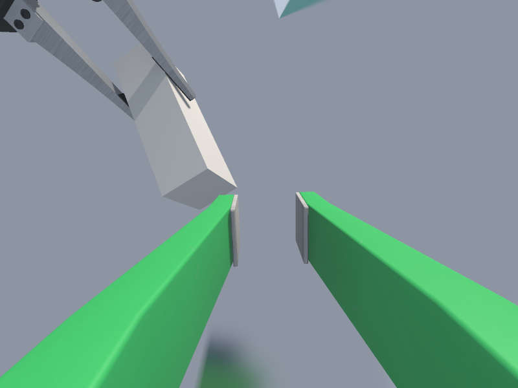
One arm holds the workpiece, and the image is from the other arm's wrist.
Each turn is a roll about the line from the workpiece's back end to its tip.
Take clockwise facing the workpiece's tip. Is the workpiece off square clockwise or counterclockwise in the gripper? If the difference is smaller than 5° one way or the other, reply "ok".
Clockwise

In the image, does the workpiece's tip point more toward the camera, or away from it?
Toward
